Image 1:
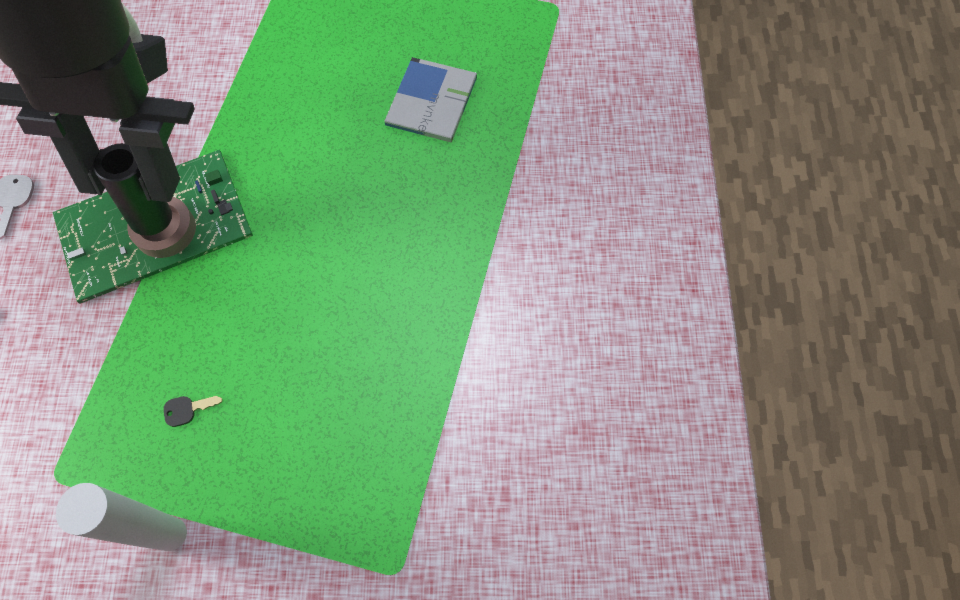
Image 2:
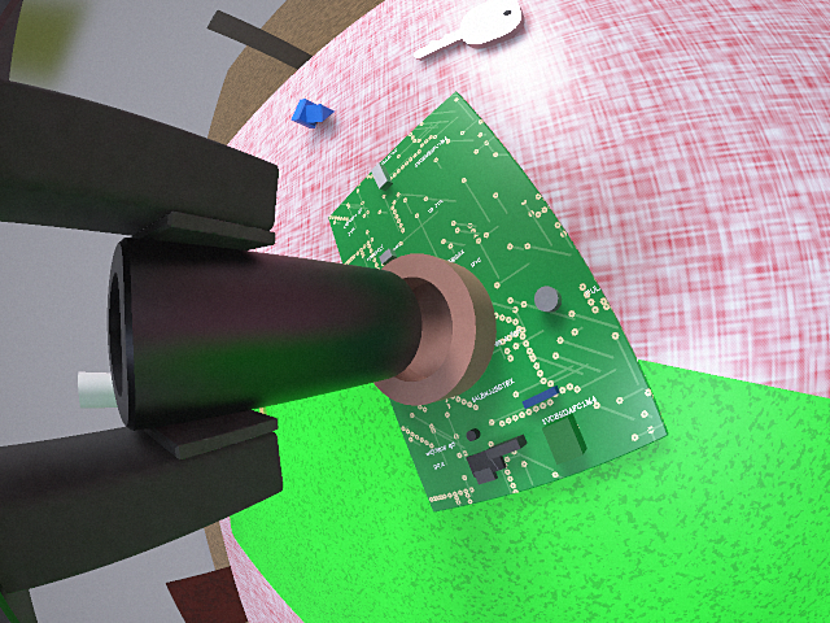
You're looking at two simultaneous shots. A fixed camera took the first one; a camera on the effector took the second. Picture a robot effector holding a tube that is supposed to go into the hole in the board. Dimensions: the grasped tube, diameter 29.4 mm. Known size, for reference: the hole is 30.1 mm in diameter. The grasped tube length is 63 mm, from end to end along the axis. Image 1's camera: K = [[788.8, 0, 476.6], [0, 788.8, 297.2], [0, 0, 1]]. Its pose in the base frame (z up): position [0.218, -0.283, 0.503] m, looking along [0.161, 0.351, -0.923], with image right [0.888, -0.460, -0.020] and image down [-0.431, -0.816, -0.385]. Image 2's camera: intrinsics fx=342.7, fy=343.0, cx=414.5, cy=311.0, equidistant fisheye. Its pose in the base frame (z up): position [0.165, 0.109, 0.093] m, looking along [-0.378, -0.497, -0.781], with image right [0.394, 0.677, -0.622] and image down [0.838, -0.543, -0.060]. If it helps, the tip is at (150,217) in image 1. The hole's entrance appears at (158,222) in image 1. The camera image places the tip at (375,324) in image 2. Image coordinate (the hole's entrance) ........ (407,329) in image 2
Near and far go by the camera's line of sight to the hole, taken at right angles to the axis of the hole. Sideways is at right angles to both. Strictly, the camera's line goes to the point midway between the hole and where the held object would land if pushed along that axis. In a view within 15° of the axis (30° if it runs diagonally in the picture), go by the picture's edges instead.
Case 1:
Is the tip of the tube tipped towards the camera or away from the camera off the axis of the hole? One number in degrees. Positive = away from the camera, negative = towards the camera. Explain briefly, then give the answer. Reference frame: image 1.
If it were straight, the tube would be seen about 36° from end-on
It's seen about 38° from end-on
Its back end leans 38 - 36 = 2° away from the camera, so its tip points towards the camera
So: -2
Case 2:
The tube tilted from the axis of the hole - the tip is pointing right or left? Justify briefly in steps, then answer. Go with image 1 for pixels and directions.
Tip at (150,217)
50 mm back along its center line: (125,174)
If it were straight, that would be at (118,179)
The difference has a component of 8.5 px right
At about 1.64 px/mm, that's 8.5 / 1.64 = 5.2 mm
Its back end leans asin(5.2 / 50) = 6° that way, so its tip points left
So: left
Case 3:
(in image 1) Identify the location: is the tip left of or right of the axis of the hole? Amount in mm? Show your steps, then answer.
Tip at (150,217), hole at (158,222)
Gap along the axis ≈ 11.0 mm
Pushed straight in, it lands at (156,224)
Its miss has a component of 3.3 px left
Scale that way ≈ 1.47 px/mm
Offset = 3.3 / 1.47 = 2.2 mm
So: 2.2 mm left
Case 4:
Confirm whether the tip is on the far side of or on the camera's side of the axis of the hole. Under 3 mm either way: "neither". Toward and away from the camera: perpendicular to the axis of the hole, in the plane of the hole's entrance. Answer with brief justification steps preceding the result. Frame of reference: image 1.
Image 1: tip at (150,217), hole at (158,222)
Image 2: tip at (375,324), hole at (407,329)
Let g be the gap along the axis, d the offset away from image 1's camera, and s the offset to the right in image 1
s ≈ -2.2 mm
In image 1 it looks 5.7 mm out along the axis: 0.59 g + 0.81 d = 5.7
In image 2 it looks 8.7 mm out along the axis: 0.64 g - 0.53 d - 0.56 s = 8.7
Solving: g = 10.9 mm, d = -0.9 mm
So: neither
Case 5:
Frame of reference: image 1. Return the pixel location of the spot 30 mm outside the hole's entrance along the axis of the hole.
(141,201)
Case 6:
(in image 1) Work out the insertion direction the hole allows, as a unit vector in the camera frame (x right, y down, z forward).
[0.02, 0.39, 0.92]
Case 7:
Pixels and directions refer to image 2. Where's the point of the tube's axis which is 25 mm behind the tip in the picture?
(299,328)
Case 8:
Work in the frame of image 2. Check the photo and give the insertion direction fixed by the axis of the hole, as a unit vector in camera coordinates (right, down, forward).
[0.62, 0.06, 0.78]
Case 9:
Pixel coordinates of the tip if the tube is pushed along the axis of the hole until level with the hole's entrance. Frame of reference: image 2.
(402,325)
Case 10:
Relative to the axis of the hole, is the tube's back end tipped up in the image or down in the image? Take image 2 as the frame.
down
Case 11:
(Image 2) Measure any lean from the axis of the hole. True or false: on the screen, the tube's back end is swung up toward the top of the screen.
False
